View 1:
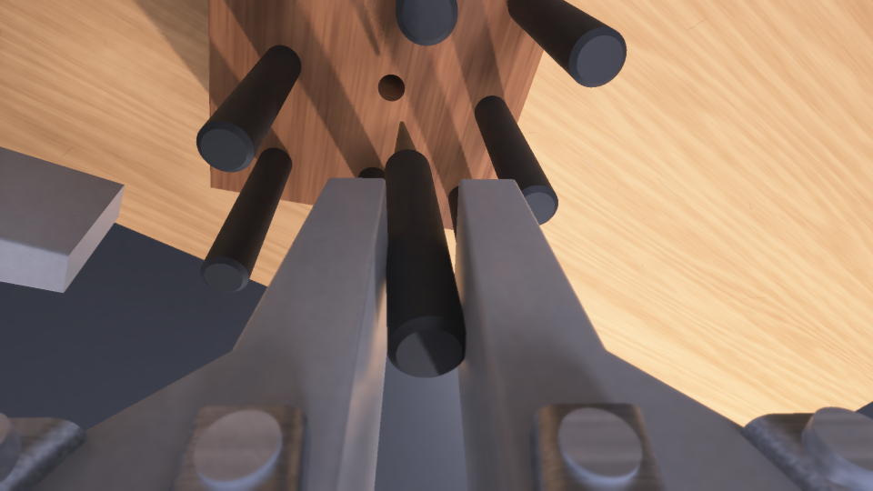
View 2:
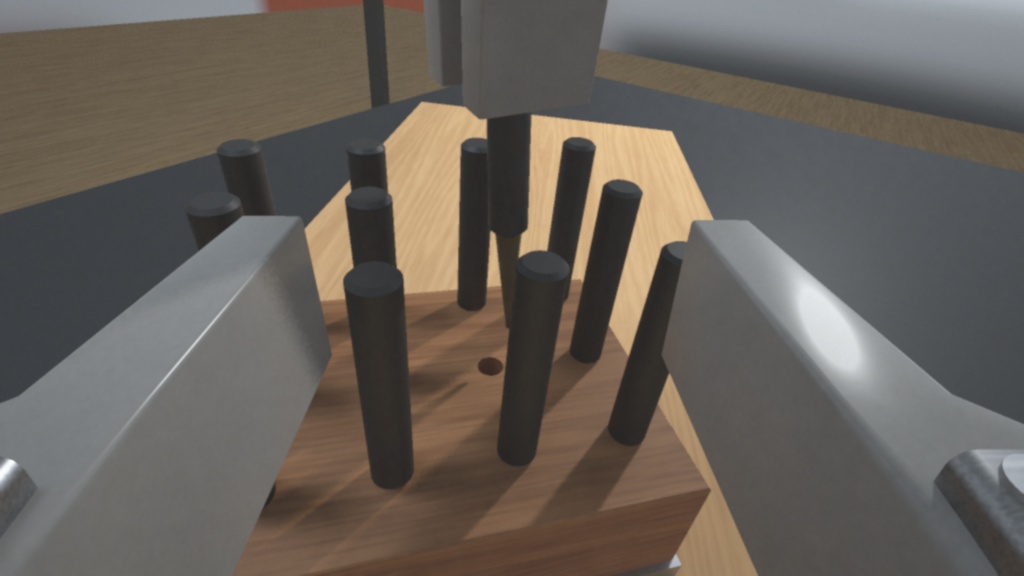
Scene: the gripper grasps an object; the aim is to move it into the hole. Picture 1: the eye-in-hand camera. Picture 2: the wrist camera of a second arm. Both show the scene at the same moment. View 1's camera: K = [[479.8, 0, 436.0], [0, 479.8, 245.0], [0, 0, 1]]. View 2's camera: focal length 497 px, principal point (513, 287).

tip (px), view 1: (402, 123)
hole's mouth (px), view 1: (391, 88)
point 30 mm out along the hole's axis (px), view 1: (390, 130)
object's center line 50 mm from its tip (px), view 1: (412, 210)
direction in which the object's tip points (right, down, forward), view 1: [-0.10, -0.52, 0.85]
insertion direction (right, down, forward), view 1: [-0.07, -0.58, 0.81]
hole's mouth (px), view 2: (490, 366)
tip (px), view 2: (508, 326)
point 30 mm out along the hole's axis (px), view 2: (497, 280)
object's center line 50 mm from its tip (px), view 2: (508, 155)
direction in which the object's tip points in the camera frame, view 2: [-0.01, 0.80, 0.60]
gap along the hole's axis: 10.7 mm
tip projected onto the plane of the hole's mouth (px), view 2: (505, 354)
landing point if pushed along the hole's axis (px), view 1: (401, 109)
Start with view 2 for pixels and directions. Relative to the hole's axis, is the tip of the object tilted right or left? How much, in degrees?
right, 4 degrees
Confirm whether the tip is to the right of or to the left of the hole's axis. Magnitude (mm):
right, 3.9 mm
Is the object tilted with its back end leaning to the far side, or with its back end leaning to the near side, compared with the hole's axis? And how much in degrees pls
near side, 1 degree
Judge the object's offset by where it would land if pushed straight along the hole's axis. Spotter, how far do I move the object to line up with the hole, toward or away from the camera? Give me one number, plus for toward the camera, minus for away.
+5.3 mm
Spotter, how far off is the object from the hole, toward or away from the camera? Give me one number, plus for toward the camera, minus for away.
-5.3 mm
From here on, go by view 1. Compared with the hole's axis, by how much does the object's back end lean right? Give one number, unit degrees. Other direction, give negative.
1
